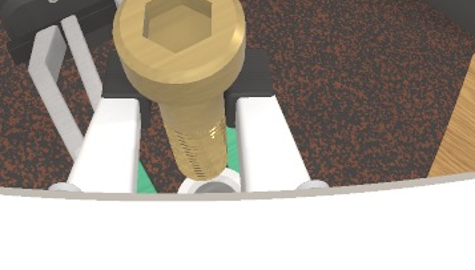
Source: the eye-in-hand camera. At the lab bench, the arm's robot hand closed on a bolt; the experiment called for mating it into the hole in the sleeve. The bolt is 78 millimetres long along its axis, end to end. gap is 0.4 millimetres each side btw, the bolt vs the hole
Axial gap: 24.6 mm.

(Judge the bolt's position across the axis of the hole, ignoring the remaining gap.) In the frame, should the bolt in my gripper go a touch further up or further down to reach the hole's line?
down

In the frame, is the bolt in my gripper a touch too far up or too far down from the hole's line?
up

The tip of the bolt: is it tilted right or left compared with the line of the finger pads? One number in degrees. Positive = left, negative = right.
-4

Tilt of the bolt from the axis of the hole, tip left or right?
Right

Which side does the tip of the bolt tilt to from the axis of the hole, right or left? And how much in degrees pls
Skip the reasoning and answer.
Right, 4 degrees

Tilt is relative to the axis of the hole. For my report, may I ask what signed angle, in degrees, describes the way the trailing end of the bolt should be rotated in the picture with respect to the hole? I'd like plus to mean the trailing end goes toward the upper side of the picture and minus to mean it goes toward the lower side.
-5°

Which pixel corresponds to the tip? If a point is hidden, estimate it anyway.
(201, 157)

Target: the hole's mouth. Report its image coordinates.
(215, 204)

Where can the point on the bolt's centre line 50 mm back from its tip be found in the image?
(189, 86)

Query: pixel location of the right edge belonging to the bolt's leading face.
(225, 156)

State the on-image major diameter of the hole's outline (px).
50 px

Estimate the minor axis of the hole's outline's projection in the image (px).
48 px

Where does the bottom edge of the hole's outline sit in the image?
(215, 228)

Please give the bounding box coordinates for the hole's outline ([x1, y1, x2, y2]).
[190, 180, 240, 228]

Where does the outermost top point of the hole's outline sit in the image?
(215, 180)

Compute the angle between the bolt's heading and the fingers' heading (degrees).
70 degrees

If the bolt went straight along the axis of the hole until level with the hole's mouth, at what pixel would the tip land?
(200, 174)

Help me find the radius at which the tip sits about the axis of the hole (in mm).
12 mm
